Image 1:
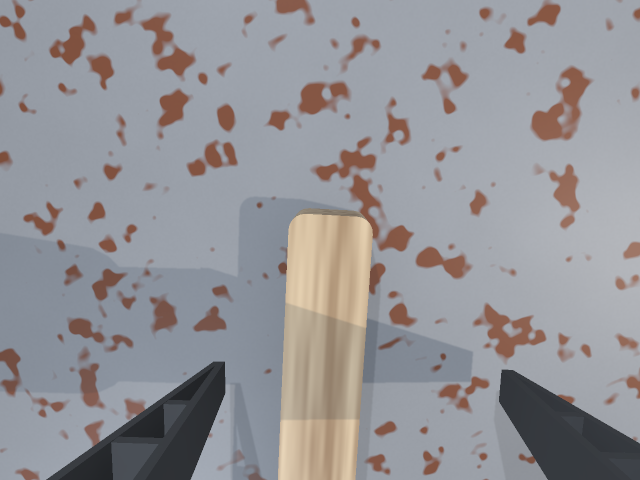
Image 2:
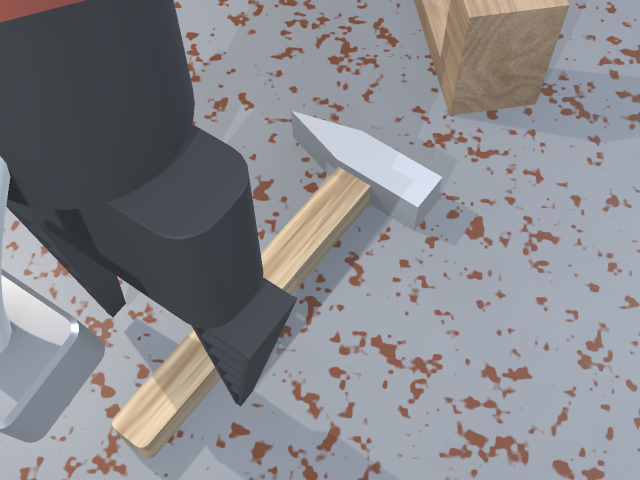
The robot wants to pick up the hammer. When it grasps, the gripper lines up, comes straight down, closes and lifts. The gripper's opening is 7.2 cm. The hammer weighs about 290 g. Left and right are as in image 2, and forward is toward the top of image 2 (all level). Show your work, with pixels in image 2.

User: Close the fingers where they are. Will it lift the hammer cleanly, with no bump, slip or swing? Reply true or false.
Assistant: Open fingertips: (119, 310) and (241, 395)
Their height above the table: 1.0 cm
Way in: clear.
The fingers overlap it by 0.7 cm from their tips.
Width at the pads: 2.0 cm
Once gripped, the pads press on it about 5° from head-on.
Weight: about 290 g
Center of mass: (358, 184), 12.1 cm horizontally from the middle of where it's gripped
That's more twist than the pads can resist.
Answer: false
